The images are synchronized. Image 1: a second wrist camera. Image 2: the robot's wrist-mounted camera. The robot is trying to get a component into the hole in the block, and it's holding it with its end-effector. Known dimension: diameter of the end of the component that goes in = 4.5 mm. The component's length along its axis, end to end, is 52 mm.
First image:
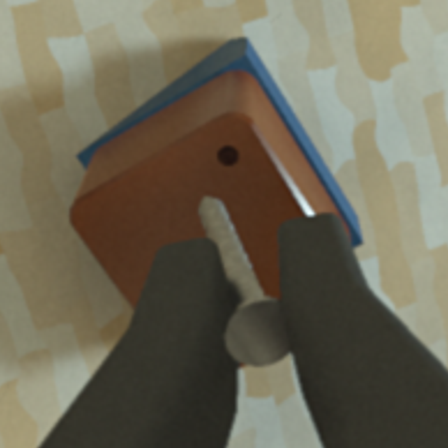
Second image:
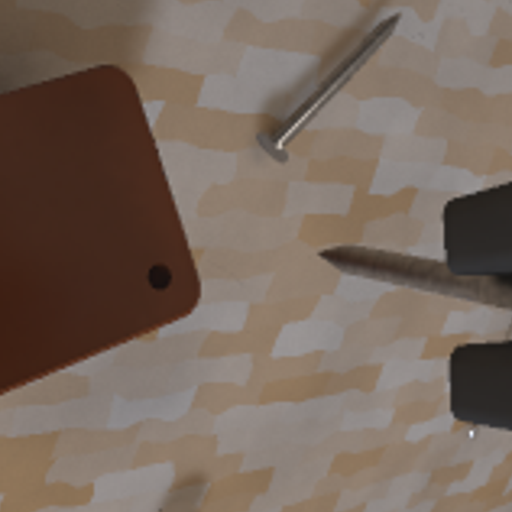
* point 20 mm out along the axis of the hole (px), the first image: (225, 192)
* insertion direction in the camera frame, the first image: [0.00, -0.40, 0.92]
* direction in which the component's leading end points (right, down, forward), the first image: [-0.19, -0.35, 0.92]

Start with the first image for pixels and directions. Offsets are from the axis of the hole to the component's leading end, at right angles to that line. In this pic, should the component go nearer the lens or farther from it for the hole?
Farther

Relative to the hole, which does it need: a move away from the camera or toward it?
away
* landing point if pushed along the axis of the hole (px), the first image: (214, 128)

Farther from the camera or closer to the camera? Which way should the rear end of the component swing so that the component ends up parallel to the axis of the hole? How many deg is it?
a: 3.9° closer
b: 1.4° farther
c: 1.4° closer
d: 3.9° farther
d

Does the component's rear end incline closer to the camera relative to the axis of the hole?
yes
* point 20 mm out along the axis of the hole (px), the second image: (221, 269)
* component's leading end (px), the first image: (205, 197)
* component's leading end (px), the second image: (319, 253)
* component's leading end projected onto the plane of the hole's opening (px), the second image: (190, 268)
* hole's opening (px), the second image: (159, 276)
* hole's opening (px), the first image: (228, 155)

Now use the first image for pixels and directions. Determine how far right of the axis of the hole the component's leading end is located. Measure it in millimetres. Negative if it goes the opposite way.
-3.5

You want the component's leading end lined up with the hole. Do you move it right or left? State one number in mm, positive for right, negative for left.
3.5
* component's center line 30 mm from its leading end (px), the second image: (461, 281)
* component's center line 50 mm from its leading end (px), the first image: (259, 327)
